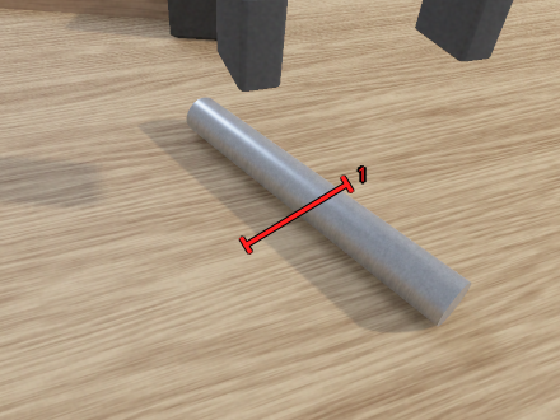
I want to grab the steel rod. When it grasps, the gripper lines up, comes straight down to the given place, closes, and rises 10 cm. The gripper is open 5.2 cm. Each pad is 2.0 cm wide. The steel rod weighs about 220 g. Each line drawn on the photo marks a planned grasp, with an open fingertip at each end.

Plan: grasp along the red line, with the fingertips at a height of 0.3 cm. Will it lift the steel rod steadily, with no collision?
Yes.
